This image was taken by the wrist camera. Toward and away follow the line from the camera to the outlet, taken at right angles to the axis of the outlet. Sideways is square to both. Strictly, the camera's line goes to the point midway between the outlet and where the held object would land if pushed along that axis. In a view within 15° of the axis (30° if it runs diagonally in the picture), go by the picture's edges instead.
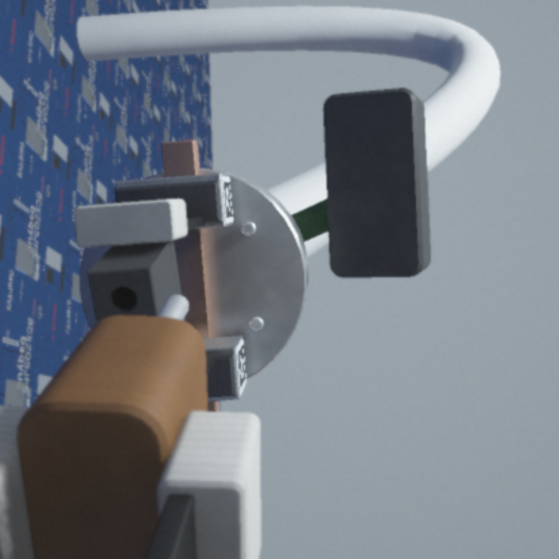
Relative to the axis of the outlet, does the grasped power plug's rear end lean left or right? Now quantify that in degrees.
left, 0.8°
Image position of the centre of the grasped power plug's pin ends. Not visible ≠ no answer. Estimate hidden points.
[179, 349]
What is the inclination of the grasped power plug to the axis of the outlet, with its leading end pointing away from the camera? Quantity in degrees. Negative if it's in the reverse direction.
-3.7
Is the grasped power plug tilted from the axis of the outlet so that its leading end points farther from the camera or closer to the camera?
closer
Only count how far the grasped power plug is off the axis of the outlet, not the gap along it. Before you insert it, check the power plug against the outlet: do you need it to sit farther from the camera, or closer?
Farther
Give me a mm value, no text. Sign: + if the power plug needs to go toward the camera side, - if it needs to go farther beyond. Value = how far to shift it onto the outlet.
-19.4
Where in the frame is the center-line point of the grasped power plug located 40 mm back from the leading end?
[103, 508]
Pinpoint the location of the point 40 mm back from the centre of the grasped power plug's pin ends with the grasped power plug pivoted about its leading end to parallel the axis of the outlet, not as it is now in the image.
[116, 495]
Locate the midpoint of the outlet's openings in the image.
[129, 336]
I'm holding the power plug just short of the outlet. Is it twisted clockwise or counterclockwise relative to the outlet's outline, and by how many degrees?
Clockwise, 5.9 degrees.
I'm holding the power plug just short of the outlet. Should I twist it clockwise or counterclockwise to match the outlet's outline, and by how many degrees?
Counterclockwise, 5.9 degrees.
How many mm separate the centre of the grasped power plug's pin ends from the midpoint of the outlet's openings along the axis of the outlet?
29.7 mm
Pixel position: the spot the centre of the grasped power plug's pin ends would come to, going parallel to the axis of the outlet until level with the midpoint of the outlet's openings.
[206, 289]
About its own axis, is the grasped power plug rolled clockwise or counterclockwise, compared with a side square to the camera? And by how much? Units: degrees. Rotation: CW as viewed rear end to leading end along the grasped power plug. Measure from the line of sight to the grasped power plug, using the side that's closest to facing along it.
counterclockwise, 24.7°
